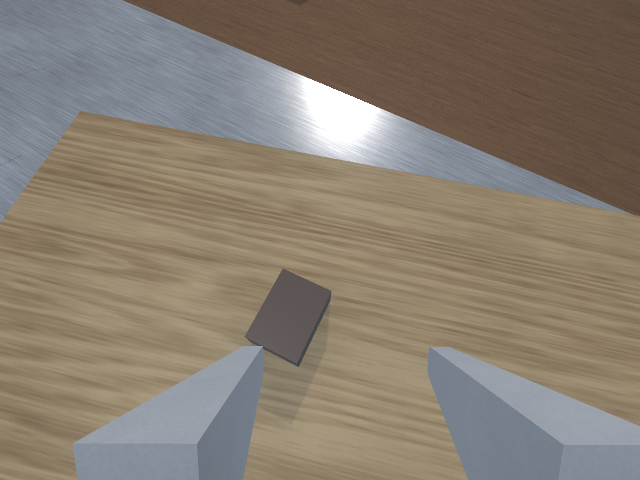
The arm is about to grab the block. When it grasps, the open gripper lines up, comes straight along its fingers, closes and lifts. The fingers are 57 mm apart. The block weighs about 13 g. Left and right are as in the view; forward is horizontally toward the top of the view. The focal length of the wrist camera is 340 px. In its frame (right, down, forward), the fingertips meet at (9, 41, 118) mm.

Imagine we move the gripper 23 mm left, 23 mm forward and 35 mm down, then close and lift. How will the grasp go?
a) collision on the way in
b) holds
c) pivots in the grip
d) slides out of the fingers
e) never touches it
b

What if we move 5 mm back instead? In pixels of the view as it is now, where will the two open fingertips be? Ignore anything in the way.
(262, 374) and (430, 375)

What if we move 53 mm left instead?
(108, 358) and (274, 359)
